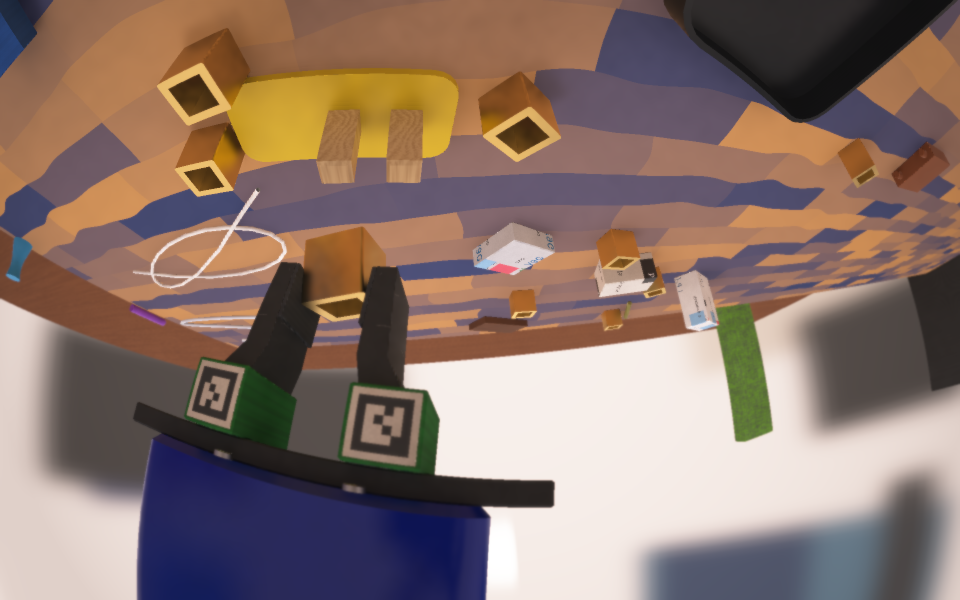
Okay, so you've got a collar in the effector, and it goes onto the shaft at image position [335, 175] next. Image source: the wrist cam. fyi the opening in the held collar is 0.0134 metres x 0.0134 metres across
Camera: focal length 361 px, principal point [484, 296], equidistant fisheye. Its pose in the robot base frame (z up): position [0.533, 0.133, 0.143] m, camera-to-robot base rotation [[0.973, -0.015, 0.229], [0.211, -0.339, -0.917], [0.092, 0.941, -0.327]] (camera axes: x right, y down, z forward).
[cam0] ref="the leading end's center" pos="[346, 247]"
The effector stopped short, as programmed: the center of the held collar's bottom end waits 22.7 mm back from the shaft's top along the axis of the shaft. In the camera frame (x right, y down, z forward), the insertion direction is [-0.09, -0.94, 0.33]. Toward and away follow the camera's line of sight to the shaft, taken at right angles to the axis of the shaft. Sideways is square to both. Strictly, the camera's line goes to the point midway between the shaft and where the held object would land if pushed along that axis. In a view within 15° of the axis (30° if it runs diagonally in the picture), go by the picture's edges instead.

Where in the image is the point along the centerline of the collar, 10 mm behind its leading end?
[346, 276]
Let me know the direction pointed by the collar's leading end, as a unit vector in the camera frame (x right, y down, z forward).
[-0.13, -0.94, 0.33]
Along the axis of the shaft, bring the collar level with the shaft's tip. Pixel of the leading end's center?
[352, 188]
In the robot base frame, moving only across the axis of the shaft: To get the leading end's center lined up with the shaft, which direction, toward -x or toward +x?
-x
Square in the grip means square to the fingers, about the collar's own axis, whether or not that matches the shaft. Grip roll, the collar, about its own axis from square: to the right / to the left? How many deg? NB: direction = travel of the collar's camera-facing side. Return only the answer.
7 degrees left
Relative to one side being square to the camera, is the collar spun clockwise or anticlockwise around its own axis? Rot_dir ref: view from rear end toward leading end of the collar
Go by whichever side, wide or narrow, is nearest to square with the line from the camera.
Anticlockwise
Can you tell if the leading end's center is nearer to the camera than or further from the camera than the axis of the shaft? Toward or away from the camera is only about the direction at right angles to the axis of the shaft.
Further
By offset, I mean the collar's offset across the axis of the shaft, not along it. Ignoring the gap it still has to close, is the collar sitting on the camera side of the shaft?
No
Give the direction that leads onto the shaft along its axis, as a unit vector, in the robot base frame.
[0.00, 0.00, -1.00]
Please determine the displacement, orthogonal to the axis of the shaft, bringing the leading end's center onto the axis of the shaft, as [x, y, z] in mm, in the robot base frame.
[-5.1, 7.6, 0.0]
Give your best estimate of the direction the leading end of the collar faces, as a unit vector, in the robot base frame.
[-0.04, -0.01, -1.00]
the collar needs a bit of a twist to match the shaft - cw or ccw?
cw
